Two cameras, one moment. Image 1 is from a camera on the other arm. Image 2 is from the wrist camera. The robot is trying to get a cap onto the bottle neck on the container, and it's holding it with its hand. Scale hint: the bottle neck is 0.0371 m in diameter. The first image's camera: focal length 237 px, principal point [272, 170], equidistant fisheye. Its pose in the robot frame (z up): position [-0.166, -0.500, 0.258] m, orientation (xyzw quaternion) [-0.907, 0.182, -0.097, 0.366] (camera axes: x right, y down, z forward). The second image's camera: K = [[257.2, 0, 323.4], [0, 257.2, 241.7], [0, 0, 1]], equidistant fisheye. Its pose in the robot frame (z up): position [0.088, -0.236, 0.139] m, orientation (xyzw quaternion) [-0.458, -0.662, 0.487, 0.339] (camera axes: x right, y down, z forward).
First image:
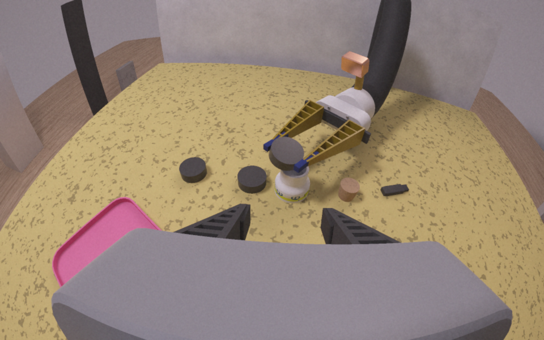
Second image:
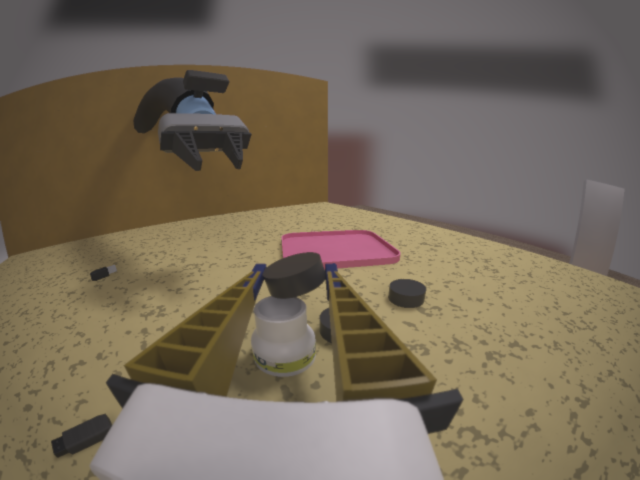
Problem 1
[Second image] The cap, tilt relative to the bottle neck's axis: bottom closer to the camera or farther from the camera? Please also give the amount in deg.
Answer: 3.2° closer
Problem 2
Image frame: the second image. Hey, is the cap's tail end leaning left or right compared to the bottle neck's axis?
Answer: left
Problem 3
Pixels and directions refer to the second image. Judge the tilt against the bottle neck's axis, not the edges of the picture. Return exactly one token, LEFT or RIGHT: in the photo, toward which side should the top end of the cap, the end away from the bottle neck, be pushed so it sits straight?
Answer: RIGHT
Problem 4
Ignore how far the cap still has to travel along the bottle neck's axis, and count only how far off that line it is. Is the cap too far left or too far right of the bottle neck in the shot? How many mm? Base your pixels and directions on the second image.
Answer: Right, 13 mm
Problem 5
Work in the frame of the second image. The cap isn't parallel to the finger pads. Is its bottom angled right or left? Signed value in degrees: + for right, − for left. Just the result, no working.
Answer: +15.3
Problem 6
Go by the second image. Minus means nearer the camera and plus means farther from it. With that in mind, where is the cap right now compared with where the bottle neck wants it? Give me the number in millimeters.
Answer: +6 mm
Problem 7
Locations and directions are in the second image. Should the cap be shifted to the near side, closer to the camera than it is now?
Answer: Yes
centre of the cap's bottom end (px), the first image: [284, 157]
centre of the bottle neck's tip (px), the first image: [295, 167]
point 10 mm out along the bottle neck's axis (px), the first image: [295, 161]
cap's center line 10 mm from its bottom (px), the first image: [286, 152]
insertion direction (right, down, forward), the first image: [-0.04, 0.70, 0.71]
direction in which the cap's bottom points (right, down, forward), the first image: [-0.21, 0.53, 0.82]
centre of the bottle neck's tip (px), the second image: [279, 306]
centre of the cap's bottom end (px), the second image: [297, 283]
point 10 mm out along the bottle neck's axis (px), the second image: [278, 294]
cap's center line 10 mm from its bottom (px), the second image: [293, 270]
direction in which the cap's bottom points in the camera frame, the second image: [0.26, 0.93, 0.27]
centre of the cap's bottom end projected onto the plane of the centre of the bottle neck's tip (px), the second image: [298, 301]
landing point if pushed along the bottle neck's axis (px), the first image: [283, 165]
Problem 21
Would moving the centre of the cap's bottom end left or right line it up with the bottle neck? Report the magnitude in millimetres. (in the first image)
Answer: 15 mm right
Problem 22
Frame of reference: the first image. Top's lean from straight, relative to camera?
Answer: 10.1° toward the camera.
